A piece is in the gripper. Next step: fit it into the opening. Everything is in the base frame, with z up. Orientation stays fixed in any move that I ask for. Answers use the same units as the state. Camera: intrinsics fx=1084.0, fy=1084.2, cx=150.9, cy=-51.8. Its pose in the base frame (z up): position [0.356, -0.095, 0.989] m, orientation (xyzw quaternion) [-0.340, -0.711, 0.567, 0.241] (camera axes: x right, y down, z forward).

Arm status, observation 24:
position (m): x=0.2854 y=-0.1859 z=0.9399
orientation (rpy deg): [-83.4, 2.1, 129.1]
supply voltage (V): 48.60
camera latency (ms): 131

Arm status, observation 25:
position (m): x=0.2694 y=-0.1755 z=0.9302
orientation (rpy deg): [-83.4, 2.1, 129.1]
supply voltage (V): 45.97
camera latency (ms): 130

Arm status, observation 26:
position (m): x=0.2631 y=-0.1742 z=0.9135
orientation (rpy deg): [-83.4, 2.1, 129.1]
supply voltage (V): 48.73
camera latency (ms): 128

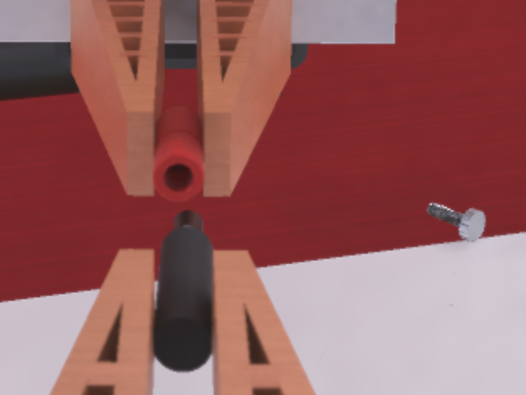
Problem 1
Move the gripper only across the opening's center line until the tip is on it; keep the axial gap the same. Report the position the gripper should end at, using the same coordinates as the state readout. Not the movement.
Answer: x=0.2639 y=-0.1754 z=0.9164
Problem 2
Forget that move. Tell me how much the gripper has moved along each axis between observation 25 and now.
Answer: x=-0.0063 y=0.0013 z=-0.0167
